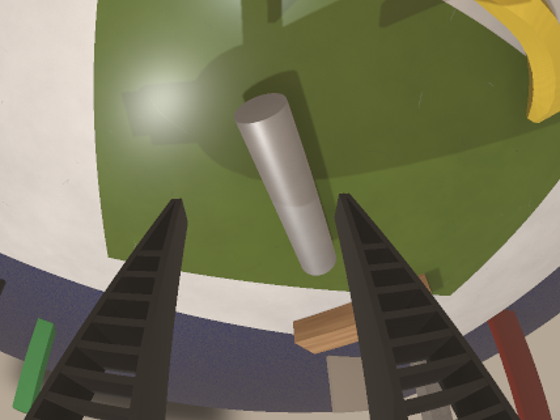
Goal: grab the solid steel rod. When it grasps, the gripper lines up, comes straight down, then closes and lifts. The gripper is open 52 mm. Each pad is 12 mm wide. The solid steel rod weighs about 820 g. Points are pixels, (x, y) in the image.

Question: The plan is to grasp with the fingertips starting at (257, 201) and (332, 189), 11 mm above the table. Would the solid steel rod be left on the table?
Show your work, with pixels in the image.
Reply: Way in: clear.
The fingers overlap it by 19 mm from their tips.
Width at the pads: 31 mm
Once gripped, the pads press on it about 10° from head-on.
Weight: about 820 g
Center of mass: (296, 200), 1 mm horizontally from the middle of where it's gripped
The pads can hold that.
Answer: No
